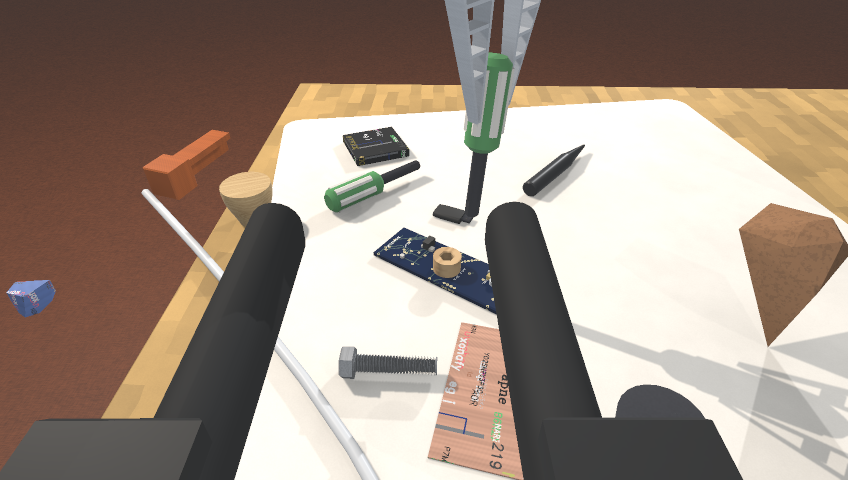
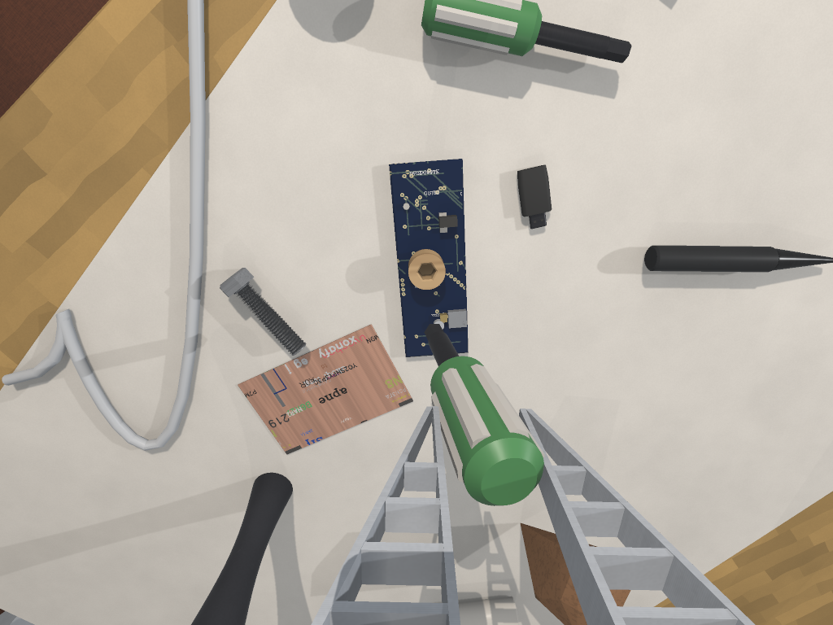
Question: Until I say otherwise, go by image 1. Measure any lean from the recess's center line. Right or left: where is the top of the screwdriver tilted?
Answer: right
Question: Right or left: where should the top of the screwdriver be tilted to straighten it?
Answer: left
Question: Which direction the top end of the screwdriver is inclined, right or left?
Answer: It is inclined to the right.
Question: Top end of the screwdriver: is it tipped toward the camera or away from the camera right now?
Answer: away
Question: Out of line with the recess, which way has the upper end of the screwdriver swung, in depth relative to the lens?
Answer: Away from the lens
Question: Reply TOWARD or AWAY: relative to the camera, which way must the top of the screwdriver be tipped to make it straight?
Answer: TOWARD
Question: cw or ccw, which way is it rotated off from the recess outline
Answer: cw
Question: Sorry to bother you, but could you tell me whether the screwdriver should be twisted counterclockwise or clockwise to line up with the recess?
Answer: Counterclockwise
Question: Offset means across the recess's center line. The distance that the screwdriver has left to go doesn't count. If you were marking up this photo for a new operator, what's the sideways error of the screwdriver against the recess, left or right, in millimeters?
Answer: Right, 13 mm
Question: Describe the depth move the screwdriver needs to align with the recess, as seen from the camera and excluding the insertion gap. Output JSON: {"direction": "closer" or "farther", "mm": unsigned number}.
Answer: {"direction": "farther", "mm": 8}
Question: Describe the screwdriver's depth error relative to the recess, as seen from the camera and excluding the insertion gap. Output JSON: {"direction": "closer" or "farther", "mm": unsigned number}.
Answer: {"direction": "closer", "mm": 8}
